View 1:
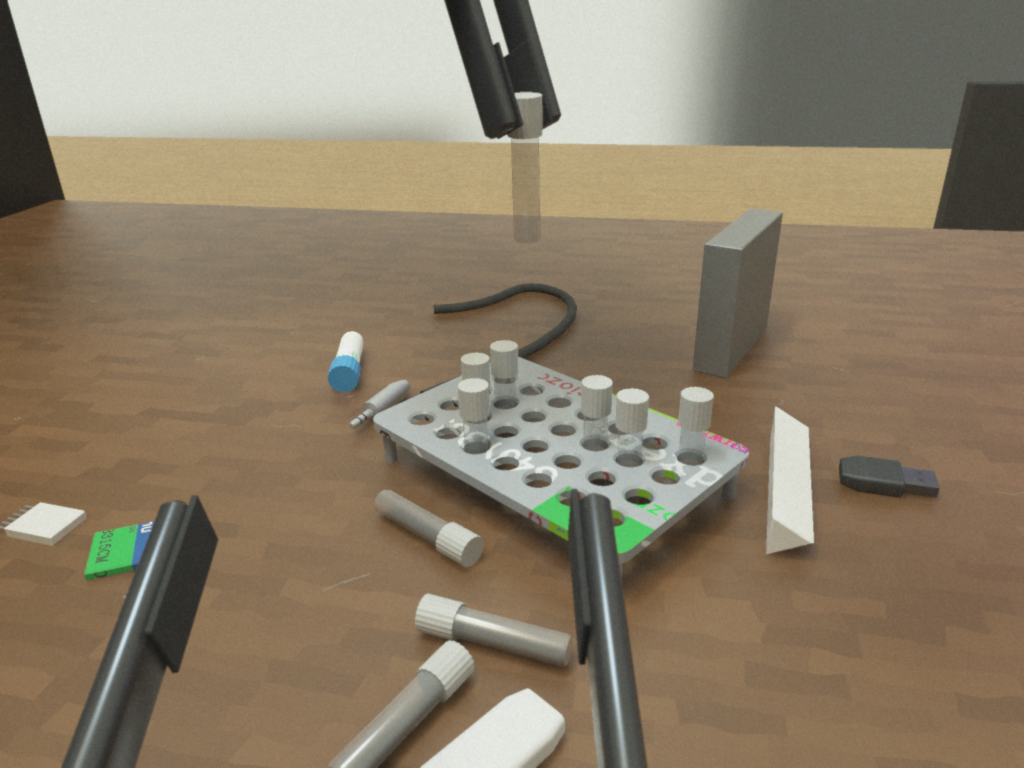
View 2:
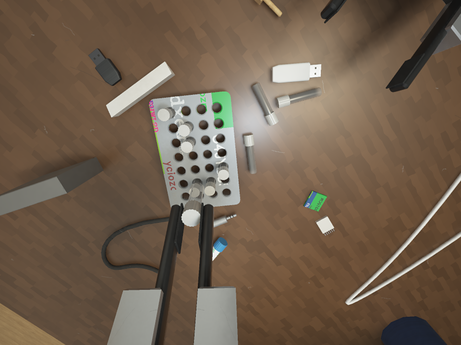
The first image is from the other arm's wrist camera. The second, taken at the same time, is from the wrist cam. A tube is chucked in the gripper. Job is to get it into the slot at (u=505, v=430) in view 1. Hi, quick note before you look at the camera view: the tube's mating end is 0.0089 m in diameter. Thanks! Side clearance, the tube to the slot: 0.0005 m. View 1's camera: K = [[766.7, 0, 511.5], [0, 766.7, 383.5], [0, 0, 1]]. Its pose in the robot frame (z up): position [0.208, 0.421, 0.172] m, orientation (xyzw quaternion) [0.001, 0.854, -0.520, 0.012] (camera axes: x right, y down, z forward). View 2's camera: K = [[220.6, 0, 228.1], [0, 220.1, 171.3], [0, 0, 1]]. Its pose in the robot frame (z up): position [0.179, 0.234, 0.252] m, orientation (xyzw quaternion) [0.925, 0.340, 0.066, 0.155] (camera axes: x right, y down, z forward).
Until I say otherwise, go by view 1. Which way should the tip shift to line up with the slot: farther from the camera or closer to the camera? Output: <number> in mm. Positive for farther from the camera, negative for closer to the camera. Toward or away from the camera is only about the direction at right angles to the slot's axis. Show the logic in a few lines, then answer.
View 1: tip at (527, 239), slot at (505, 430)
View 2: tip at (198, 187), slot at (209, 168)
Let g be the gap along the axis, d the offset away from view 1's camera, and s the offset to the right in view 1
s ≈ 9.2 mm
In view 1 it looks 63.3 mm out along the axis: 0.86 g + 0.51 d - 0.01 s = 63.3
In view 2 it looks 15.9 mm out along the axis: 0.32 g + 0.84 d - 0.43 s = 15.9
Solving: g = 77.1 mm, d = -5.7 mm
Final answer: 5.7
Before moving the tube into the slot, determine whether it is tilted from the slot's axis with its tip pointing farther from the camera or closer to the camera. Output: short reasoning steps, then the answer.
Tip at (527, 239)
30 mm back along its center line: (525, 148)
If it were straight, that would be at (526, 147)
The difference has a component of 0.6 px closer to the camera
At about 0.59 px/mm, that's 0.6 / 0.59 = 1.0 mm
Its rear end leans asin(1.0 / 30) = 2° that way, so its tip points farther from the camera
Final answer: Farther
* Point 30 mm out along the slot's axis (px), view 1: (503, 360)
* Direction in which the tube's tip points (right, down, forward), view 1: [0.03, 0.87, 0.49]
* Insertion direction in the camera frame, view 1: [0.02, 0.89, 0.46]
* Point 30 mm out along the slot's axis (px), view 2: (207, 178)
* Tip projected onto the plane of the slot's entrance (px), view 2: (206, 159)
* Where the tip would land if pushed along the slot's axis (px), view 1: (529, 437)
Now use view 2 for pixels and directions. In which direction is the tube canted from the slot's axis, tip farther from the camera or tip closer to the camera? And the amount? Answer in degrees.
2° farther
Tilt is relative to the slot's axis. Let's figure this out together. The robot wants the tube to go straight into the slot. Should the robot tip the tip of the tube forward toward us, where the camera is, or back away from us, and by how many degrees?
Forward toward us, 2 degrees.
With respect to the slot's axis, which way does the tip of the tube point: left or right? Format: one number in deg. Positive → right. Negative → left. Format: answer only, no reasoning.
-1
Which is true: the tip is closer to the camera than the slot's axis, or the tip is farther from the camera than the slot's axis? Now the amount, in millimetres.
9.5 mm closer
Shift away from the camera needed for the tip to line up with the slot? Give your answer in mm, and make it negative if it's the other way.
9.5
